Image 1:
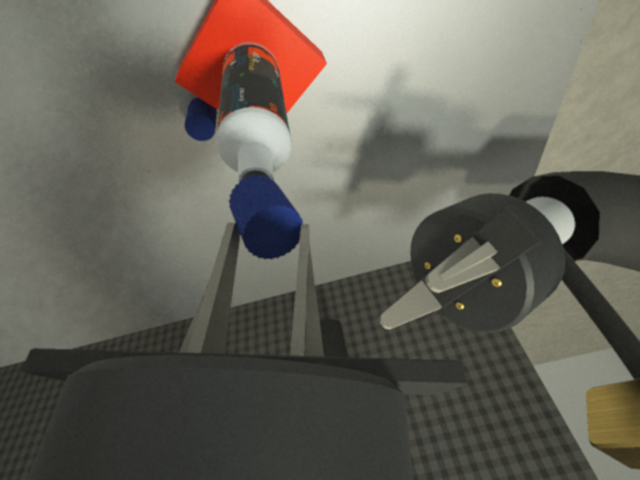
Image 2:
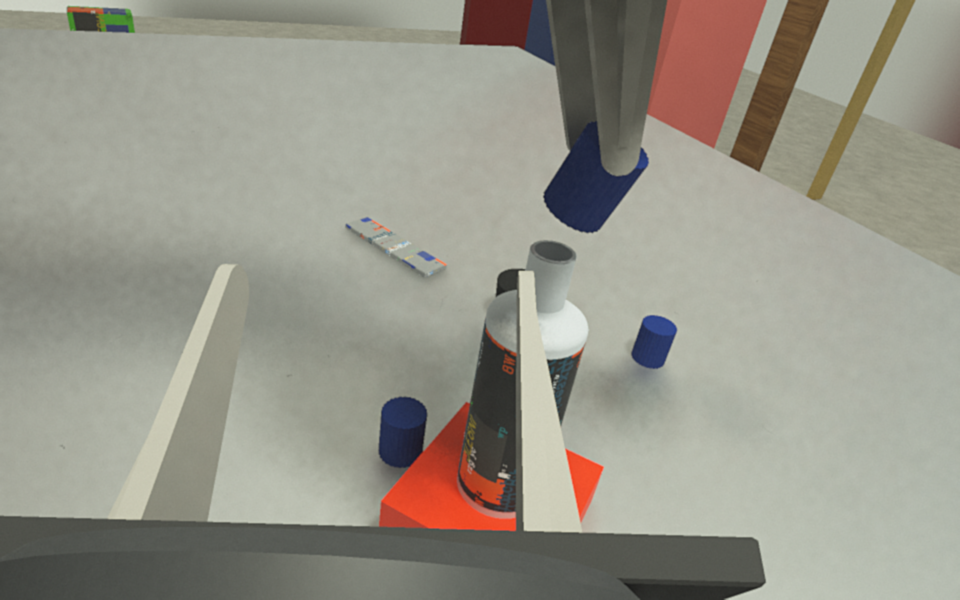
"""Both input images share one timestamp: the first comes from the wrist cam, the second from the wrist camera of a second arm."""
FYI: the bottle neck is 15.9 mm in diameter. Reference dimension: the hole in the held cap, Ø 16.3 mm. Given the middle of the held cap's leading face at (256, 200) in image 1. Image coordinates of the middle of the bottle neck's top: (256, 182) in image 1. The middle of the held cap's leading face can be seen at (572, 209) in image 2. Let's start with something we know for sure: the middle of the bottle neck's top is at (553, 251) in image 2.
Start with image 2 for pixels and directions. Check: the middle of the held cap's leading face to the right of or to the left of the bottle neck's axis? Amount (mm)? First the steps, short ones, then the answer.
Leading end at (572, 209), bottle neck at (553, 251)
Gap along the axis ≈ 15.5 mm
Pushed straight on, it lands at (562, 251)
Its miss has a component of 8.7 px to the right
Scale that way ≈ 3.01 px/mm
Offset = 8.7 / 3.01 = 2.9 mm
=> 2.9 mm right
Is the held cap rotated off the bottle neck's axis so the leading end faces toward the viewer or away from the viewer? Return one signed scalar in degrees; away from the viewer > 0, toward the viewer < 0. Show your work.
Leading end at (572, 209)
10 mm back along its center line: (589, 185)
If it were straight, that would be at (579, 180)
The difference has a component of 1.4 px toward the viewer
At about 1.17 px/mm, that's 1.4 / 1.17 = 1.2 mm
Its back end leans asin(1.2 / 10) = 7° that way, so its leading end points away from the viewer
=> 7
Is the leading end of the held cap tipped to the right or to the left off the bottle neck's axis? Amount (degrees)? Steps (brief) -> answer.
Leading end at (572, 209)
10 mm back along its center line: (589, 185)
If it were straight, that would be at (579, 180)
The difference has a component of 10.3 px to the right
At about 3.23 px/mm, that's 10.3 / 3.23 = 3.2 mm
Its back end leans asin(3.2 / 10) = 19° that way, so its leading end points to the left
=> 19° left
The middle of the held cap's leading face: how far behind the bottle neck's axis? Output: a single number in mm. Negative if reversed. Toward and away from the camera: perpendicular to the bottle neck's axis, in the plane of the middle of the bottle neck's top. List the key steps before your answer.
Image 2: leading end at (572, 209), bottle neck at (553, 251)
Image 1: leading end at (256, 200), bottle neck at (256, 182)
Let g be the gap along the axis, d the offset away from image 2's camera, and s the offset to the right in image 2
s ≈ 2.9 mm
In image 2 it looks 14.4 mm out along the axis: 0.89 g + 0.46 d = 14.4
In image 1 it looks -0.3 mm across the axis (right is positive): -0.94 d + 0.34 s = -0.3
Solving: g = 15.5 mm, d = 1.4 mm
=> 1.4
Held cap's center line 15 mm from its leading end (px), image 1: (265, 218)
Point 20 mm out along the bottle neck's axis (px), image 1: (257, 213)
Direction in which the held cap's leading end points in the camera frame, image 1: [-0.39, -0.53, 0.75]
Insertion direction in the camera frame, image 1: [-0.15, -0.75, 0.64]
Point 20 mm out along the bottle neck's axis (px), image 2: (566, 196)
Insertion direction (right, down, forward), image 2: [-0.14, 0.83, 0.55]
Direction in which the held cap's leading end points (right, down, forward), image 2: [-0.41, 0.64, 0.65]
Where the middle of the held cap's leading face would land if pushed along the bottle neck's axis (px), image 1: (255, 176)
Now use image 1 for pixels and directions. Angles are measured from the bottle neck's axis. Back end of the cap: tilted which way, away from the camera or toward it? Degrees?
Toward the camera, 15°
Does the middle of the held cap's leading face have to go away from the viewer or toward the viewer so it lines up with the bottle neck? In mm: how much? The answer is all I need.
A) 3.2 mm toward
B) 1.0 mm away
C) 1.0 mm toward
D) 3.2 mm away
D
